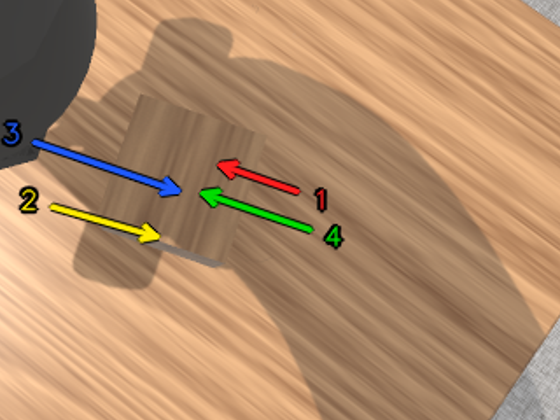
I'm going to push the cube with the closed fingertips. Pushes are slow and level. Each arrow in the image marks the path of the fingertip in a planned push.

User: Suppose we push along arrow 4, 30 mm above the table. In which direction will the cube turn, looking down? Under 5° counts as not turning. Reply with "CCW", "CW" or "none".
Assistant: none
